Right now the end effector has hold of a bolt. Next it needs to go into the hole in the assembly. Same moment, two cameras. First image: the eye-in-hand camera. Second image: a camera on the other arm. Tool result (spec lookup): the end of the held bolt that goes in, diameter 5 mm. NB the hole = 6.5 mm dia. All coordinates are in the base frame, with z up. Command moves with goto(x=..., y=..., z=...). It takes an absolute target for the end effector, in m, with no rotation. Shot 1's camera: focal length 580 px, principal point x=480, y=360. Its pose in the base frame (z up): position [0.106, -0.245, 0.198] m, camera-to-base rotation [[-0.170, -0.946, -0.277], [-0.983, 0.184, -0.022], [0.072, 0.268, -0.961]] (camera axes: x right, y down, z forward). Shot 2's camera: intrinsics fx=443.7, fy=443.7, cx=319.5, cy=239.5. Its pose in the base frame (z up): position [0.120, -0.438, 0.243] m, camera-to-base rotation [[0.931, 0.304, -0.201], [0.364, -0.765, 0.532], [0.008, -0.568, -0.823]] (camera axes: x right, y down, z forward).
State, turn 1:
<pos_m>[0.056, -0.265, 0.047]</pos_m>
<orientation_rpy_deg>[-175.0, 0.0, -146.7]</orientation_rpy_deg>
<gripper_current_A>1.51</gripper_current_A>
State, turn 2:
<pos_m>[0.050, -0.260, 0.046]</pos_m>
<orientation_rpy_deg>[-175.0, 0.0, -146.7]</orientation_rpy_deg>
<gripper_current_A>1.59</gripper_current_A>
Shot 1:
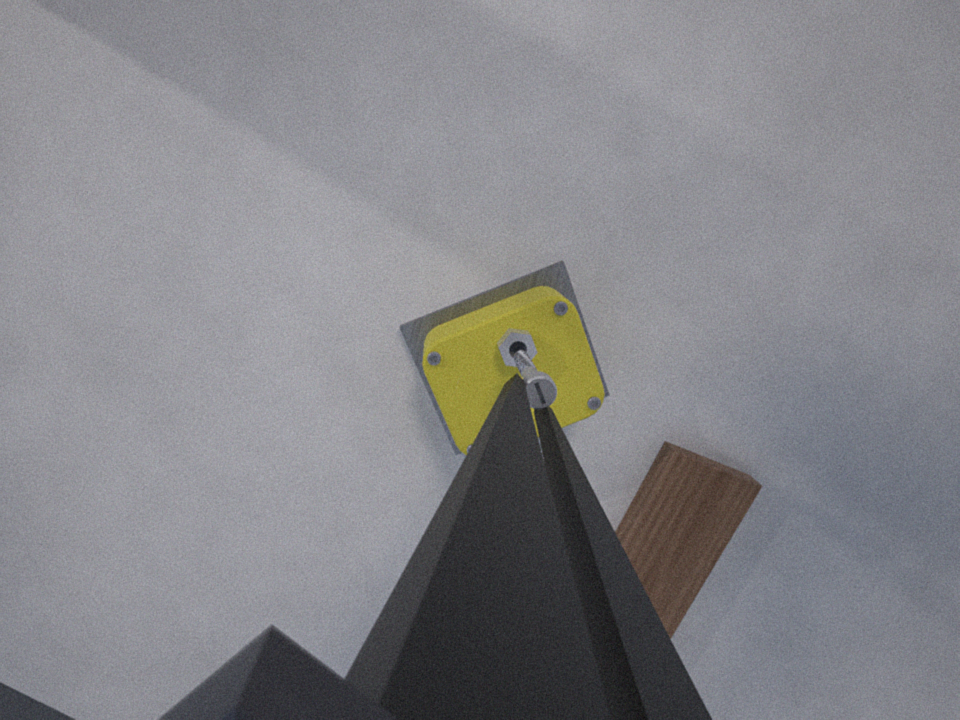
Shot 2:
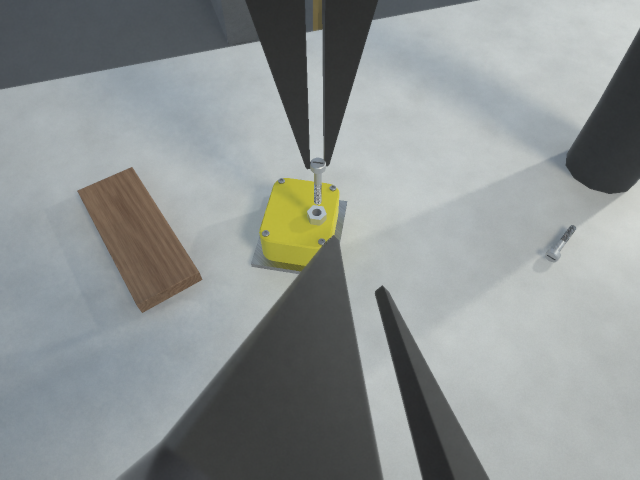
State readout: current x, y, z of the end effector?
[0.050, -0.260, 0.046]
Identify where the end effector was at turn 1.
[0.056, -0.265, 0.047]
